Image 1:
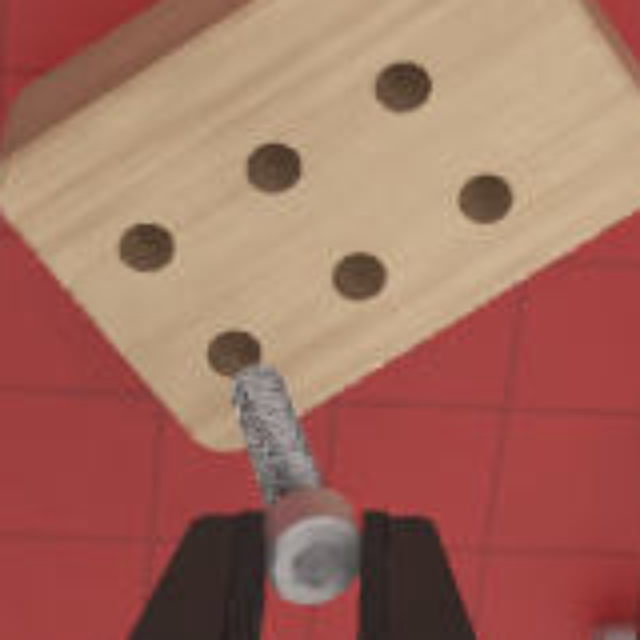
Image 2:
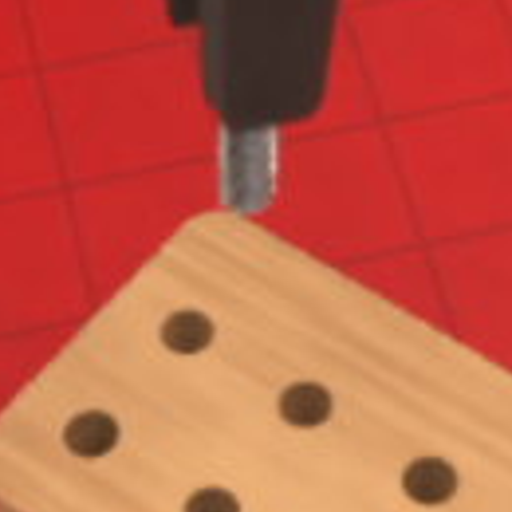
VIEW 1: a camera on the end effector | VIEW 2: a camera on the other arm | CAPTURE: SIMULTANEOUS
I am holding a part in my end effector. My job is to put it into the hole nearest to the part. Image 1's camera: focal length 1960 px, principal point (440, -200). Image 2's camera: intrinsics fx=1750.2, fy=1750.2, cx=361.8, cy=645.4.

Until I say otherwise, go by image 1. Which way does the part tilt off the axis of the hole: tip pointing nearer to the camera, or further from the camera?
further

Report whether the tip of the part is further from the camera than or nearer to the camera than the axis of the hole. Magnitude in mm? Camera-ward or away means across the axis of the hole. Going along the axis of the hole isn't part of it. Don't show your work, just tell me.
further, 2.8 mm

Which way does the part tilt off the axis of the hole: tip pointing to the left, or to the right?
left

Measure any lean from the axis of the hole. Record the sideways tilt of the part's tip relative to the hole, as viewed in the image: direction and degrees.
Left, 10°

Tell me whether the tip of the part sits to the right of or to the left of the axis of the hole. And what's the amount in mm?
left, 1.5 mm
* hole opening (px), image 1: (273, 168)
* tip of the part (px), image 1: (257, 387)
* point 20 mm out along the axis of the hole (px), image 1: (277, 302)
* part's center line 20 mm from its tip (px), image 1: (316, 561)
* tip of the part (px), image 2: (244, 192)
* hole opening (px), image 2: (305, 404)
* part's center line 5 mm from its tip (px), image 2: (247, 152)
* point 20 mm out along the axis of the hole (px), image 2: (293, 253)
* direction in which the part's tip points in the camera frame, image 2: [-0.10, 0.30, 0.95]
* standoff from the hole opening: 26.3 mm
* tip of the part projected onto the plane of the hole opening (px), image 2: (268, 400)
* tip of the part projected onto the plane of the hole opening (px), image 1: (256, 199)
